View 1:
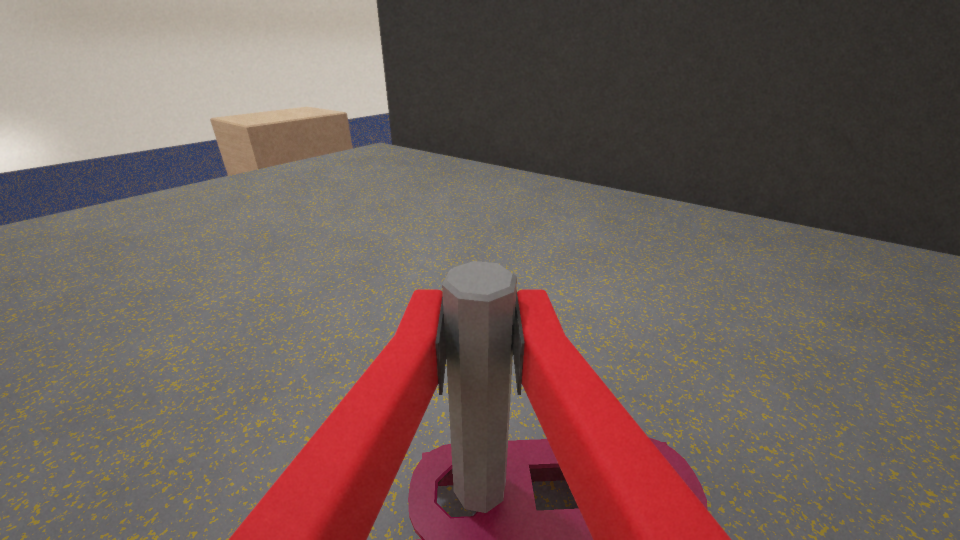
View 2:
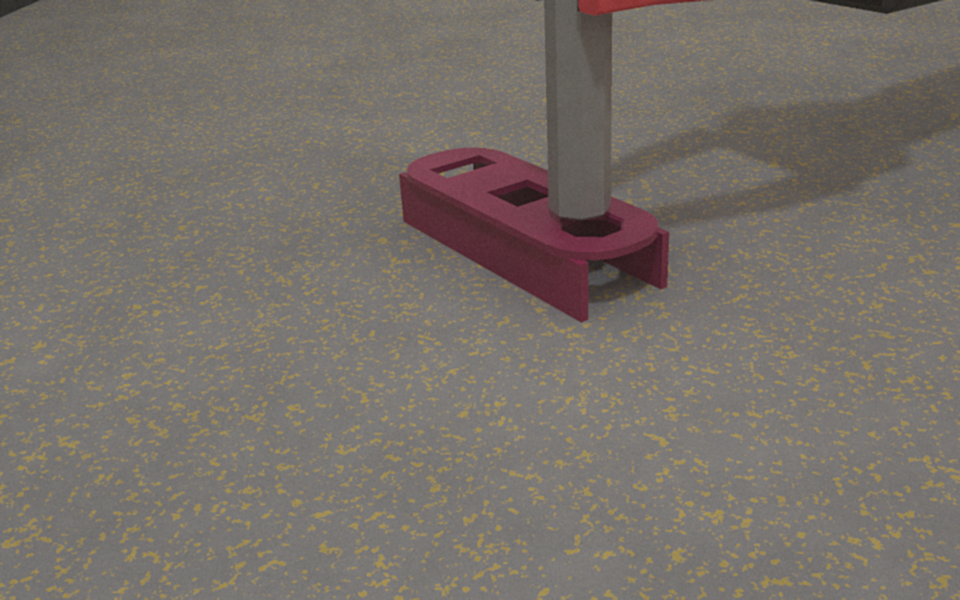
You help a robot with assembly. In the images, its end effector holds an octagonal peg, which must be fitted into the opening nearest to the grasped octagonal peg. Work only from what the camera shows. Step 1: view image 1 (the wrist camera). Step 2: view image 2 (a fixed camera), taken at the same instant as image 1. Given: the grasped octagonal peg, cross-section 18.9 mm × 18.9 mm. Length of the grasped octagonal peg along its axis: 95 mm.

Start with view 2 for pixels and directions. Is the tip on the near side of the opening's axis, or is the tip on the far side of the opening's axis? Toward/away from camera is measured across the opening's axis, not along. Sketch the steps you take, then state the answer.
View 2: tip at (579, 209), opening at (591, 223)
View 1: tip at (480, 488), opening at (461, 489)
Let g be the gap along the axis, d the offset away from view 2's camera, and s the offset to the right in view 2
s ≈ -3.8 mm
In view 2 it looks 4.6 mm out along the axis: 0.92 g + 0.4 d = 4.6
In view 1 it looks 0.1 mm out along the axis: 0.52 g - 0.58 d - 0.63 s = 0.1
Solving: g = 2.4 mm, d = 6.1 mm
=> Far side
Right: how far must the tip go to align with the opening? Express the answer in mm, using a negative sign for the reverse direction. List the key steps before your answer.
Tip at (579, 209), opening at (591, 223)
Gap along the axis ≈ 2.4 mm
Pushed straight in, it lands at (579, 216)
Its miss has a component of 11.6 px left
Scale that way ≈ 3.05 px/mm
Offset = 11.6 / 3.05 = 3.8 mm
=> 3.8
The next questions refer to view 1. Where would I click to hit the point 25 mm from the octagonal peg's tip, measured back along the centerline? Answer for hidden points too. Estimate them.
(480, 446)
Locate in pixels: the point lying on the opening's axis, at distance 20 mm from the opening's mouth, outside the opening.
(460, 457)
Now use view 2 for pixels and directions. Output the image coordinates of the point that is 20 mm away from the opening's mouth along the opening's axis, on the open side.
(591, 165)
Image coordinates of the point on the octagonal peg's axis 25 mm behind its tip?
(579, 137)
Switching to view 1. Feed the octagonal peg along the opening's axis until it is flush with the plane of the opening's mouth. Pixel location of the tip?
(480, 491)
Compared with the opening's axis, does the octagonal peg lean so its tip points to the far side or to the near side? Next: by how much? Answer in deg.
0°
